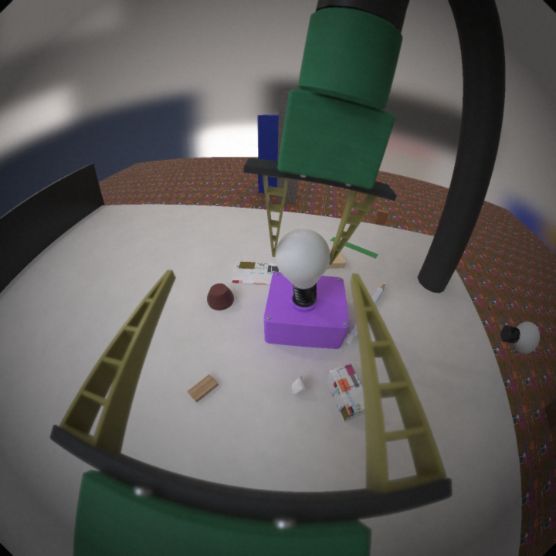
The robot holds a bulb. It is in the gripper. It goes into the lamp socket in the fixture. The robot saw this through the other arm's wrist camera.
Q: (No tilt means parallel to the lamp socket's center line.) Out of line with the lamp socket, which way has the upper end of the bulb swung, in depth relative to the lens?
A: Toward the lens
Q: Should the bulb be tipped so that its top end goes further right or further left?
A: right
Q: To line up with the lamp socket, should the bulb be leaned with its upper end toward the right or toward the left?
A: Its upper end should be leaned toward the right.
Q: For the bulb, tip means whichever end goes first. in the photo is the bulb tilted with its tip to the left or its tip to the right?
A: right
